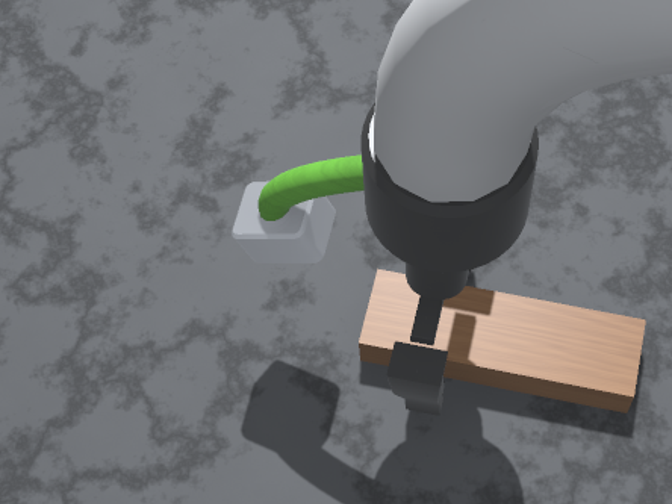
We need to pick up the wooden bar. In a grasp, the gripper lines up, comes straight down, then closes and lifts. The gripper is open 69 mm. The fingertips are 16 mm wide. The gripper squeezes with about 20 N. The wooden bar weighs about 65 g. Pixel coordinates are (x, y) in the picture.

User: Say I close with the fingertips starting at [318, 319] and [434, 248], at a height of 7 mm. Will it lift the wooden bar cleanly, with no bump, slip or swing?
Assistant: No
